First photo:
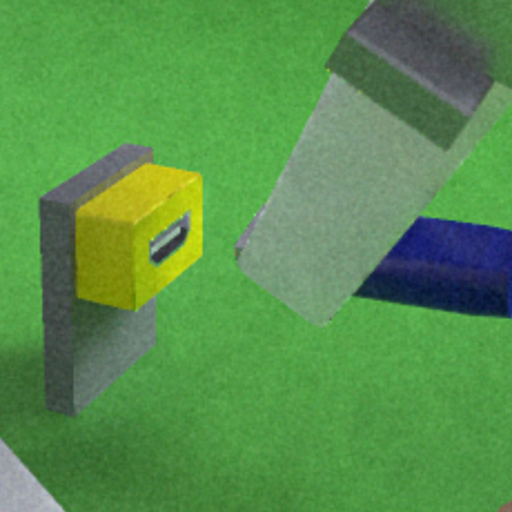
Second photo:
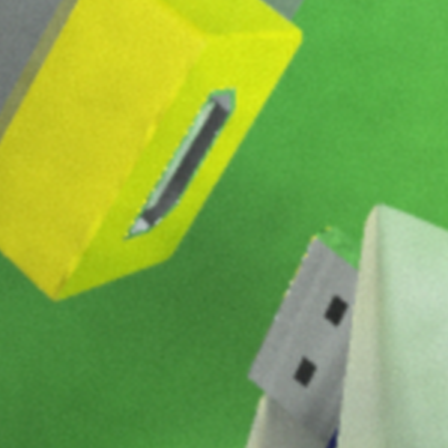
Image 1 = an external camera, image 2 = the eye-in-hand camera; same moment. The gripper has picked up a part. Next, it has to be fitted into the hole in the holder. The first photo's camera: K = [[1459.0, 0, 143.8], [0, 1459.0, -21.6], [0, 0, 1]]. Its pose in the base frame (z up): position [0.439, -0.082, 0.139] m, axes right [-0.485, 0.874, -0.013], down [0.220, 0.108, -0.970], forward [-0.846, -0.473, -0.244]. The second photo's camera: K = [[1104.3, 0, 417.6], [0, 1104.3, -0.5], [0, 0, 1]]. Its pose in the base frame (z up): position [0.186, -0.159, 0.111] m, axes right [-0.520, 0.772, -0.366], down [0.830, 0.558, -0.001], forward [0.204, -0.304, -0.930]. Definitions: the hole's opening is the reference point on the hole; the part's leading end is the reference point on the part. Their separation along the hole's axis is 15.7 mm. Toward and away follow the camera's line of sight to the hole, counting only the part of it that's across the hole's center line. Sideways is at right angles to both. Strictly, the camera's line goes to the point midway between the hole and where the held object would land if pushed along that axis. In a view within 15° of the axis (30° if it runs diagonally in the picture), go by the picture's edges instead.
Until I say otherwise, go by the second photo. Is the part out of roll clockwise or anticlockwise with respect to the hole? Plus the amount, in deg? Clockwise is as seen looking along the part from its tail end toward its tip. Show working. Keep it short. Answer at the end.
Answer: Across its tip, its midline runs from [262, 362] to [329, 225]
Matched to the hole, that would run from [254, 367] to [337, 222]
So it's rolled about 10° anticlockwise
Final answer: anticlockwise, 10 deg

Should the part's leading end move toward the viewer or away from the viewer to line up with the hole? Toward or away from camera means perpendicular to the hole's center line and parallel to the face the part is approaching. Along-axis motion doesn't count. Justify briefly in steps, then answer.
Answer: The second photo: tip at [294, 296], hole at [186, 161]
The first photo: tip at [249, 235], hole at [170, 240]
Let g be the gap along the axis, d the offset away from the second photo's camera, and s the offset downward in the second photo
s ≈ 2.4 mm
In the second photo it looks 13.2 mm out along the axis: 0.93 g + 0.37 d - 0.01 s = 13.2
In the first photo it looks -3.7 mm across the axis (down is positive): 1.0 d - 0.01 s = -3.7
Solving: g = 15.7 mm, d = -3.7 mm
Final answer: away

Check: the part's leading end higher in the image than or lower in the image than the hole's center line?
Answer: lower

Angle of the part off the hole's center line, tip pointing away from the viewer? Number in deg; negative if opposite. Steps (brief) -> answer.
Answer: Tip at [294, 296]
10 mm back along its center line: [394, 377]
If it were straight, that would be at [393, 381]
The difference has a component of 0.9 px toward the viewer
At about 1.67 px/mm, that's 0.9 / 1.67 = 0.5 mm
Its tail end leans asin(0.5 / 10) = 3° that way, so its tip points away from the viewer
Final answer: 3
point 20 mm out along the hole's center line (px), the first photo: [273, 263]
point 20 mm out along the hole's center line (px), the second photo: [363, 312]
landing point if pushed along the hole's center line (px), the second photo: [153, 173]
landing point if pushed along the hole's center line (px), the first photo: [168, 218]

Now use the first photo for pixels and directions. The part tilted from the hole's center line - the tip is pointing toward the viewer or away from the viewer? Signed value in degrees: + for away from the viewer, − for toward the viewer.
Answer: -2

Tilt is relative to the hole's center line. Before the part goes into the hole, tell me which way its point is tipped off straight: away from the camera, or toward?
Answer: Toward
